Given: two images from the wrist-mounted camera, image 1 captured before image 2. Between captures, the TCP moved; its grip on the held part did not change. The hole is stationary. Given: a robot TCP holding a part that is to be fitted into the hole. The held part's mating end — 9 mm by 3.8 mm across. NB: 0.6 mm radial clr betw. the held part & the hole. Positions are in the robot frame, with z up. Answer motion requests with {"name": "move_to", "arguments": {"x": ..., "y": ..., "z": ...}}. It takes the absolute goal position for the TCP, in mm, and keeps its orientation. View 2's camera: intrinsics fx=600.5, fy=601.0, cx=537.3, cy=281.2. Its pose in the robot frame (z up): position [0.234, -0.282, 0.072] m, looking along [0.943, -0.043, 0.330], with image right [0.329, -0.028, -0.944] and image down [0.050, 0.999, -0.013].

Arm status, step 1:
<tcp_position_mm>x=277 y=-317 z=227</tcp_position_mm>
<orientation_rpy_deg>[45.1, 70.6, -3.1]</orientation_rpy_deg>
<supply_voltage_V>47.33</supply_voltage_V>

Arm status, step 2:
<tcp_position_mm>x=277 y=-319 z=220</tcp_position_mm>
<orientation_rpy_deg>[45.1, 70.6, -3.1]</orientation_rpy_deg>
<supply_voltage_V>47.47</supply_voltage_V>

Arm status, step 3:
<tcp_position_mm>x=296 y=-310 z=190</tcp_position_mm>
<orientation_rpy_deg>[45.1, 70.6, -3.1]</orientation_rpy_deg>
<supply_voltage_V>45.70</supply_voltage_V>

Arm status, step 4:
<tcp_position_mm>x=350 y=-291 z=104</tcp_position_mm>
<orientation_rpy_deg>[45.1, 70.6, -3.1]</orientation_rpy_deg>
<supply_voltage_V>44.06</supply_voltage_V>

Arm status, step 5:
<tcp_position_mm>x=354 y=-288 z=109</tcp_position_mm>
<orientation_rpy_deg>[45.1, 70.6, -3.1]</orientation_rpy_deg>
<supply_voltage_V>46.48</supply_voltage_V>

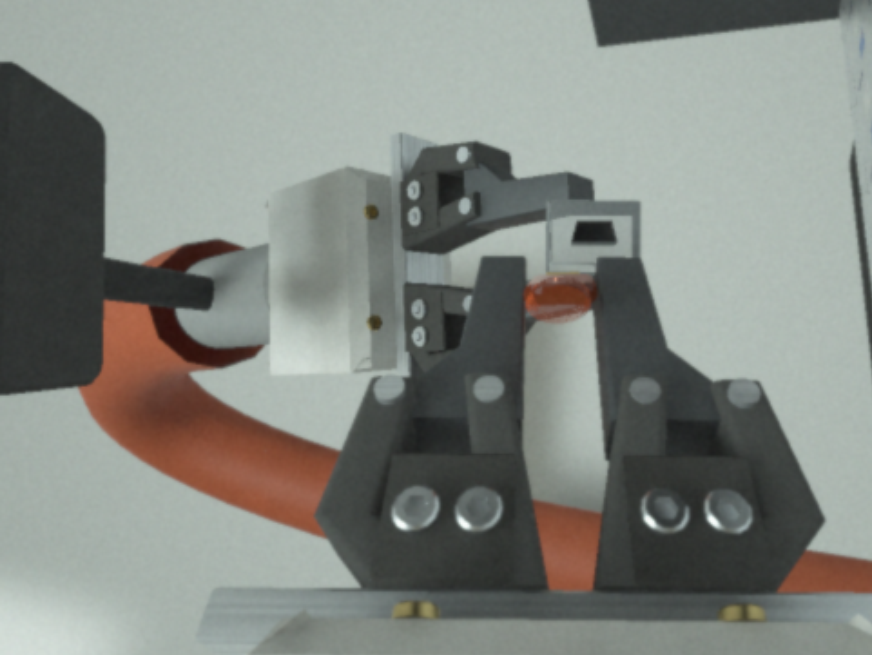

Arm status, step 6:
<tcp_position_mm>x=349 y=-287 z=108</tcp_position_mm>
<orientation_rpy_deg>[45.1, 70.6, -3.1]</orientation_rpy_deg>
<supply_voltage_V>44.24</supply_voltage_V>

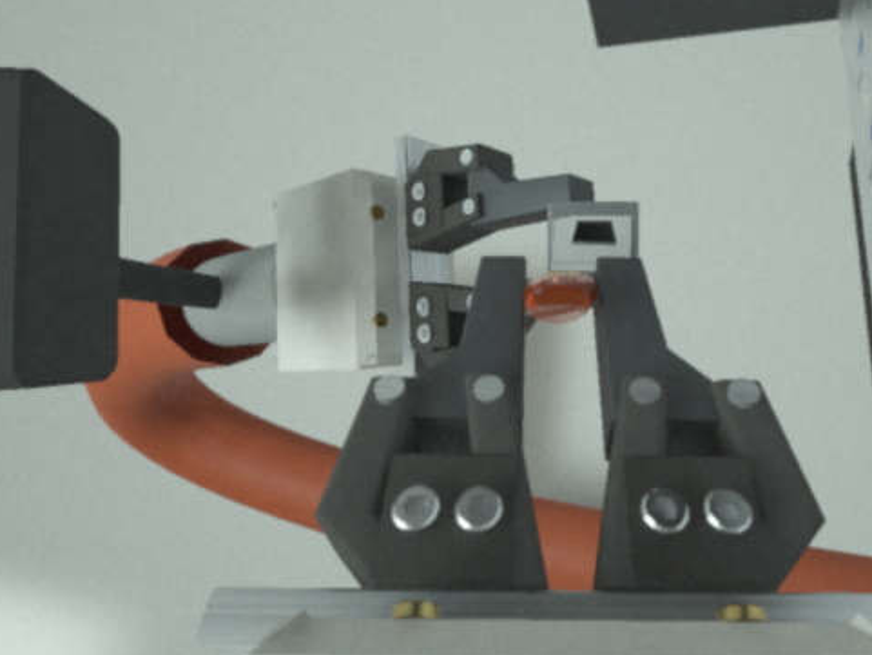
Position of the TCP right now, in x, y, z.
x=349 y=-287 z=108

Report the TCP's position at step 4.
x=350 y=-291 z=104
